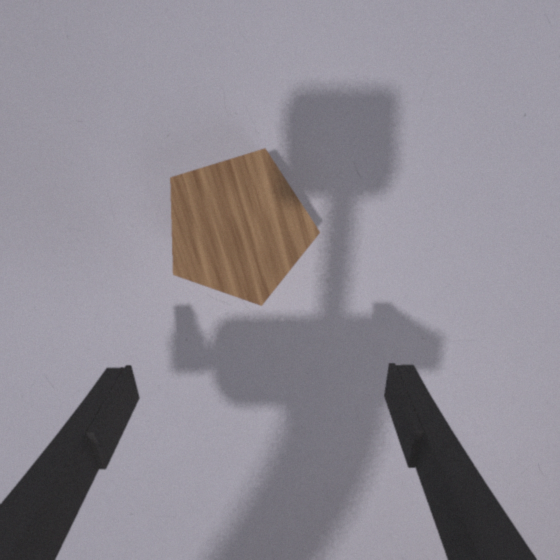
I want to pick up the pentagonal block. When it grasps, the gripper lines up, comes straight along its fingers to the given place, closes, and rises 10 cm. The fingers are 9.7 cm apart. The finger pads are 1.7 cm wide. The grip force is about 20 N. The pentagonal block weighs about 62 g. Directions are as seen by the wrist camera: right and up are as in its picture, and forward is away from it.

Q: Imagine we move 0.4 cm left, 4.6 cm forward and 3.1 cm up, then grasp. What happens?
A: It slips out as the fingers close.

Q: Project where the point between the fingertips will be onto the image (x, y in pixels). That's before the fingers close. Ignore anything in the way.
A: (257, 295)

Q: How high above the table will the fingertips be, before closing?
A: 1.2 cm
